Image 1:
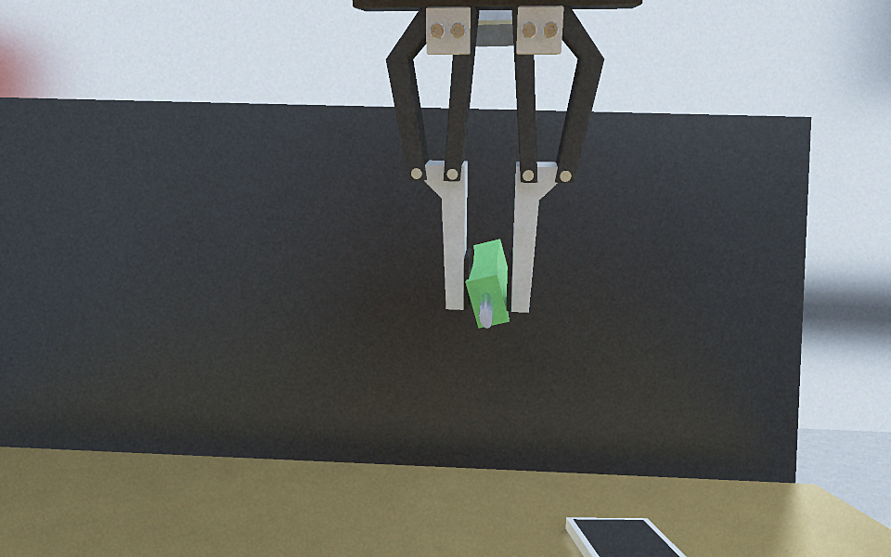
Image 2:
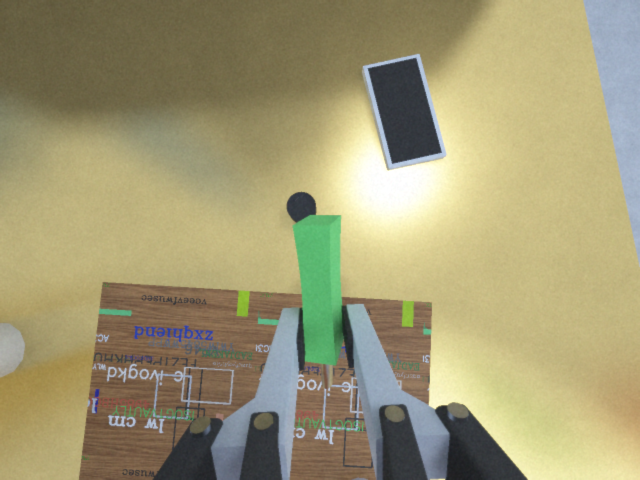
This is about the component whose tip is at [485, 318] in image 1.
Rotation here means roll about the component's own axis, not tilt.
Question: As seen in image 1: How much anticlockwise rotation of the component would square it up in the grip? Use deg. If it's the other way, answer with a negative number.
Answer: -16

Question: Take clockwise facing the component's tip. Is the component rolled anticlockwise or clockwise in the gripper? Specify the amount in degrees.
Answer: anticlockwise, 16°

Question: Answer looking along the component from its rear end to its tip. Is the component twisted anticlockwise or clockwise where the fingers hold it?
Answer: clockwise

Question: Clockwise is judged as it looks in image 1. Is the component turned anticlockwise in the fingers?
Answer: yes
